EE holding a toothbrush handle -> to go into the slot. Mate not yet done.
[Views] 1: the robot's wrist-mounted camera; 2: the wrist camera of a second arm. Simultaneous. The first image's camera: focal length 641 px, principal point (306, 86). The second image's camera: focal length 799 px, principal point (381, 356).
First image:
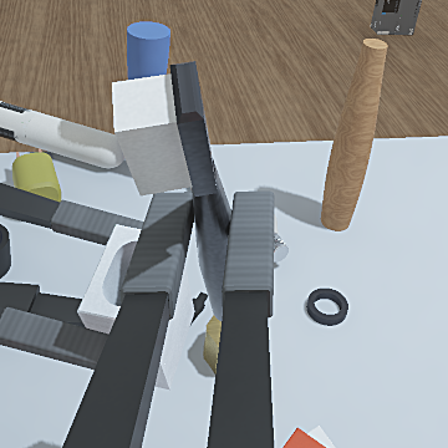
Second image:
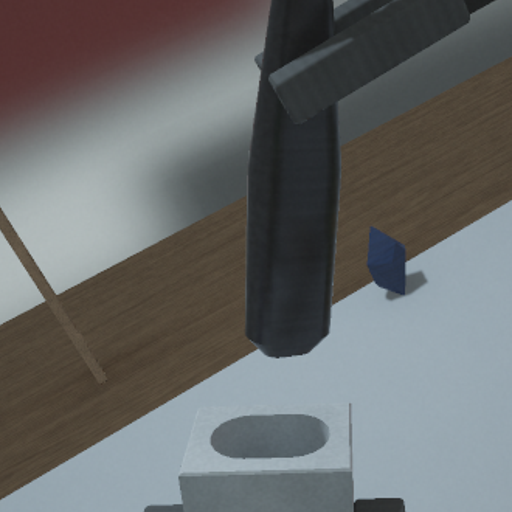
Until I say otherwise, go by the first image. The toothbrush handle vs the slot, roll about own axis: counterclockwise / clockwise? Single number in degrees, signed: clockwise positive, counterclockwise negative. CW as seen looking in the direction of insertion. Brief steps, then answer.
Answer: Across its leading end, its midline runs from (218, 298) to (239, 294)
Matched to the slot, that would run from (218, 294) to (239, 298)
So it's rolled about 24° counterclockwise
Answer: -24
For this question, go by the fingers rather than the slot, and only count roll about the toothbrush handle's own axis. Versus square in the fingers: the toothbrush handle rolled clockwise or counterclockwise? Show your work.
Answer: Across its leading end, its midline runs from (218, 298) to (239, 294)
Square in the fingers, that would run from (218, 296) to (239, 296)
So it's rolled about 11° counterclockwise
Answer: Counterclockwise
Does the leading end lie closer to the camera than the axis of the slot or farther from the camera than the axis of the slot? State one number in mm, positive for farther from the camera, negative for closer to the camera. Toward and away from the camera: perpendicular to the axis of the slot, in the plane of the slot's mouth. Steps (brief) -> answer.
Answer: The first image: leading end at (229, 296), slot at (130, 272)
The second image: leading end at (287, 349), slot at (270, 435)
Let g be the gap along the axis, d the offset away from the first image's camera, and s the offset to the right in the first image
s ≈ 24.4 mm
In the first image it looks -16.1 mm out along the axis: 0.46 g + 0.88 d - 0.12 s = -16.1
In the second image it looks 16.5 mm out along the axis: 0.83 g - 0.22 d + 0.52 s = 16.5
Solving: g = 0.5 mm, d = -15.3 mm
Answer: -15.3
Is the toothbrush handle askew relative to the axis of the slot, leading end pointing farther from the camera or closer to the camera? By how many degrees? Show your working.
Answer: If it were straight, the toothbrush handle would be seen about 23° from end-on
It's seen about 18° from end-on
Its back end leans 23 - 18 = 5° closer to the camera, so its leading end points farther from the camera
Answer: 5° farther
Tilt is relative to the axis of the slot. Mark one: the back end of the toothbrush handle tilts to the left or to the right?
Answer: left
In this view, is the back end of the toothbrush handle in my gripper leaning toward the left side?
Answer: Yes
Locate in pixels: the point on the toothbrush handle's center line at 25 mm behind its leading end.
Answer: (222, 263)
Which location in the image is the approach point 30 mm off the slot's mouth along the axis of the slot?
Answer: (111, 218)
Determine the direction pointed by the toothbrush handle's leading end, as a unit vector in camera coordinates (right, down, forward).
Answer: [-0.03, 0.58, 0.81]
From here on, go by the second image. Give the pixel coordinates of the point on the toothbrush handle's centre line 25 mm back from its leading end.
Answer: (292, 228)
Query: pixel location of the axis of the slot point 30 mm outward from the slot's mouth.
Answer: (255, 266)
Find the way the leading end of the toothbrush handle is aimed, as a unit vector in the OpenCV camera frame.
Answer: [-0.10, 0.87, 0.48]
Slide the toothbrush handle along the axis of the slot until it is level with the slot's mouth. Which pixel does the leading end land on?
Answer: (287, 352)
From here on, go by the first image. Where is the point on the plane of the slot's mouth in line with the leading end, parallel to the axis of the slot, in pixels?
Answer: (229, 297)
